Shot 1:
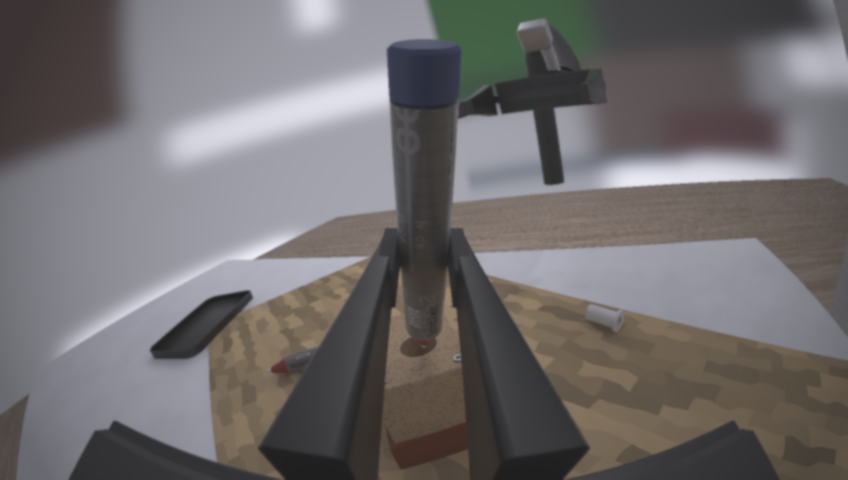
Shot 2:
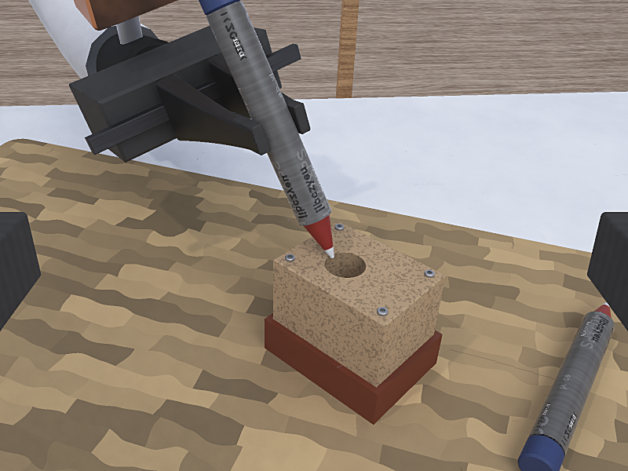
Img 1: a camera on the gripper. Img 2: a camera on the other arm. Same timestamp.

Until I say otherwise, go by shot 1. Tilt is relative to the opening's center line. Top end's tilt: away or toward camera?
toward
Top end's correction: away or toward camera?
away
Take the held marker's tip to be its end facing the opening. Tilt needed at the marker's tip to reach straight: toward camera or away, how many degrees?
Toward, 29°
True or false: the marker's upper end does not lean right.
false
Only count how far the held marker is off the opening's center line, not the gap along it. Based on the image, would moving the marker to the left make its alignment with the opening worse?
No
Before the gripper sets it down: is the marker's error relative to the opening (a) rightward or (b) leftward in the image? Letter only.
a
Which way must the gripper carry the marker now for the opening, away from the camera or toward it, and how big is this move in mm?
Away from the camera, 5.8 mm.
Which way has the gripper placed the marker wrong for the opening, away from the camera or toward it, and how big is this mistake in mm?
Toward the camera, 5.8 mm.
